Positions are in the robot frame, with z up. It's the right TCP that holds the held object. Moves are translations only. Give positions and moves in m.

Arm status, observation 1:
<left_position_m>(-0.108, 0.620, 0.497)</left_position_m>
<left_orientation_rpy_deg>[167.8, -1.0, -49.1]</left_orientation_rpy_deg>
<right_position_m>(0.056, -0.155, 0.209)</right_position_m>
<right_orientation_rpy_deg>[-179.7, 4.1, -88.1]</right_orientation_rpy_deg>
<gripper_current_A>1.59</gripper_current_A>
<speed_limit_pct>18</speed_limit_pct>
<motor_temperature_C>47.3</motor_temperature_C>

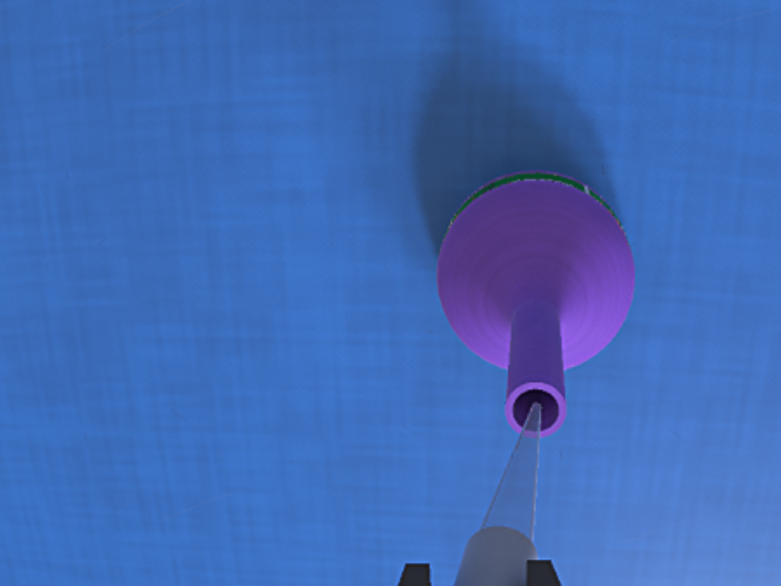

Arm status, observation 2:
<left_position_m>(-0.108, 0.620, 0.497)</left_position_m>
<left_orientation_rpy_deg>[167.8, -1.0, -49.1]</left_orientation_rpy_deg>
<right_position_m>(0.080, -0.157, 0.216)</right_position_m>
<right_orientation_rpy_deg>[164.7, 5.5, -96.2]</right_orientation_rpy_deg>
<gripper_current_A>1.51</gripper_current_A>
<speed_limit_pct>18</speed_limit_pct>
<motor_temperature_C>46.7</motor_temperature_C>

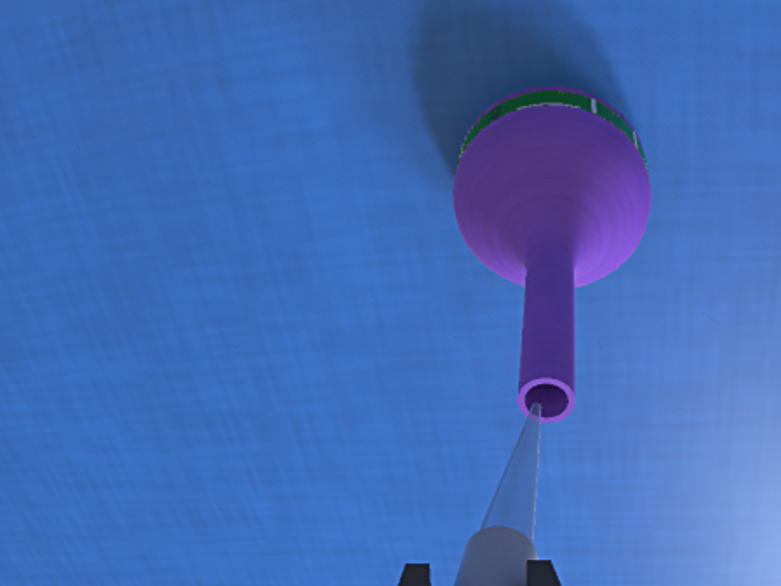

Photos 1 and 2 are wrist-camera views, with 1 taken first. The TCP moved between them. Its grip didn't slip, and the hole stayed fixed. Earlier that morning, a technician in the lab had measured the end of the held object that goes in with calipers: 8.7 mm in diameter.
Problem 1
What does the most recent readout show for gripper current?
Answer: 1.51 A
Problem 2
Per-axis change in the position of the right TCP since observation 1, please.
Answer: (0.024, -0.002, 0.007)
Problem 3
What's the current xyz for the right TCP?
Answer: (0.080, -0.157, 0.216)
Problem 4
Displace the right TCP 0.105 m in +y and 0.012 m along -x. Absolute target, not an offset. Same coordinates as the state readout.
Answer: (0.068, -0.052, 0.216)
